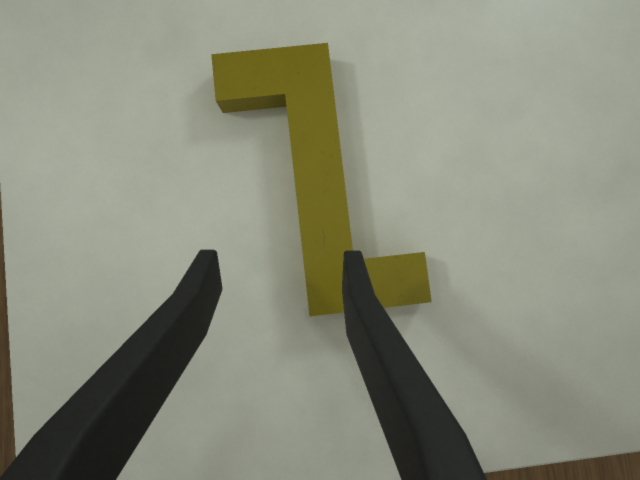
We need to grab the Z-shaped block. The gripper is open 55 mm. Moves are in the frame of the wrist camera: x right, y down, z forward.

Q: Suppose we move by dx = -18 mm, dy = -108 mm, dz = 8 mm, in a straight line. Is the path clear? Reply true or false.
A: true

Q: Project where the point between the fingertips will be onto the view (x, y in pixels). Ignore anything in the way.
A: (245, 42)
